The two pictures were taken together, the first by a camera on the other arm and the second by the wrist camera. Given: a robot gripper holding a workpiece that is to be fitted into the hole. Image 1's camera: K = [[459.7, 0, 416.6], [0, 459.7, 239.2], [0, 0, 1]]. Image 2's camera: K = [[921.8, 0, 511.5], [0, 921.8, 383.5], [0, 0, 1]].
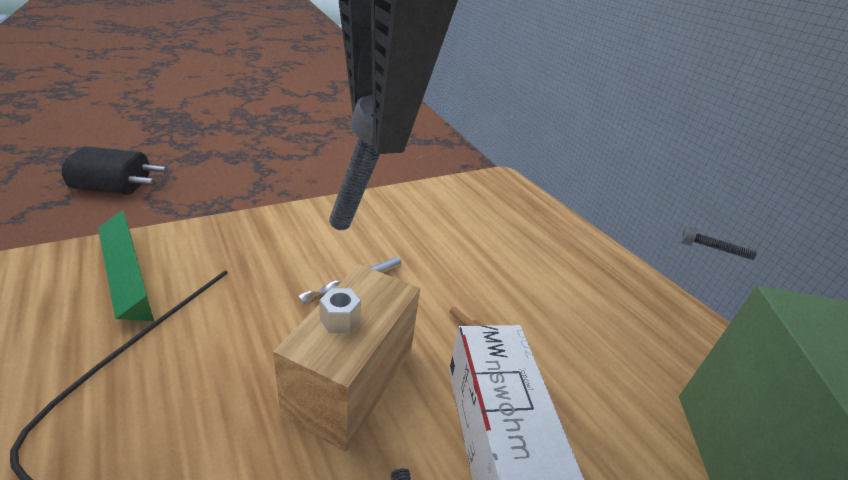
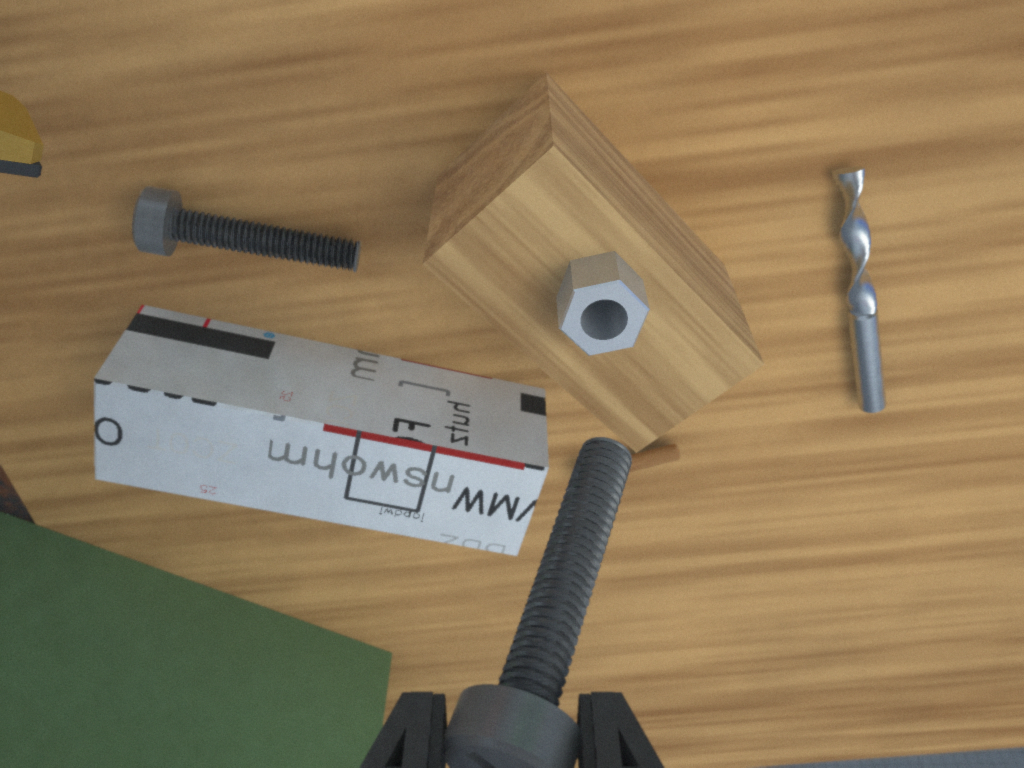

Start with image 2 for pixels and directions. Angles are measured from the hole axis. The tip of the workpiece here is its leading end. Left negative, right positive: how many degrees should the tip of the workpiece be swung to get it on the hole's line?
-19.3°
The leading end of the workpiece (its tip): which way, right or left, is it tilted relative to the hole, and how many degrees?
Right, 19.3°
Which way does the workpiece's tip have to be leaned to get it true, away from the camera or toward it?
Away
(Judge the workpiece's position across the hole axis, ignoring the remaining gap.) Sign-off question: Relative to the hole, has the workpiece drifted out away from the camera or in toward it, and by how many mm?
In toward the camera, 1.9 mm
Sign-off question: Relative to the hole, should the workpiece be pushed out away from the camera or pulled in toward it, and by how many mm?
Out away from the camera, 1.9 mm
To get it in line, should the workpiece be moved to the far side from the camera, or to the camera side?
To the far side from the camera, 1.9 mm.
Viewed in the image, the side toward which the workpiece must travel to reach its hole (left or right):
Right
